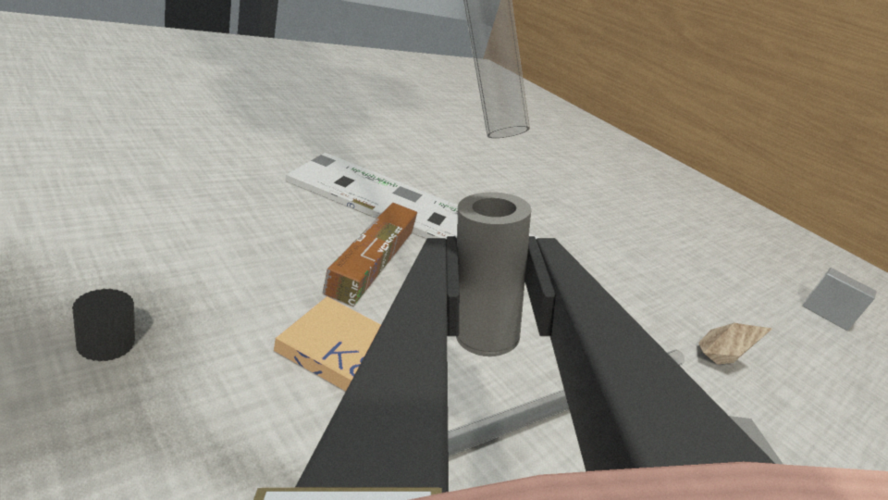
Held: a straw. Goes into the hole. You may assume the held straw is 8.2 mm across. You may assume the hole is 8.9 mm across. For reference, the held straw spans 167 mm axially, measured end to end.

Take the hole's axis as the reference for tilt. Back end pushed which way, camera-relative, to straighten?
Toward the camera.
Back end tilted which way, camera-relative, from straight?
Away from the camera.
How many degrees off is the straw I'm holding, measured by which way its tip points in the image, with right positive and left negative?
12°
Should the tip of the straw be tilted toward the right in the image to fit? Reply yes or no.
no
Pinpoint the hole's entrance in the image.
(494, 207)
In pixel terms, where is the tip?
(508, 132)
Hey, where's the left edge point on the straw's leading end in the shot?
(486, 135)
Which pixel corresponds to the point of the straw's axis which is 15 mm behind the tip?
(495, 48)
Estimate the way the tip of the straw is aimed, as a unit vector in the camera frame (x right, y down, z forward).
[0.20, 0.90, 0.39]
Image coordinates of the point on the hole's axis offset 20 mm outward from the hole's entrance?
(499, 107)
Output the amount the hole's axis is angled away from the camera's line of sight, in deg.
64
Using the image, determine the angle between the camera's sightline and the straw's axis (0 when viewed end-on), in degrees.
77
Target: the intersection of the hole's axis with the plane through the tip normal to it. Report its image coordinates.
(497, 133)
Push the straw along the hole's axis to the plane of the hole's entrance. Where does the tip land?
(503, 205)
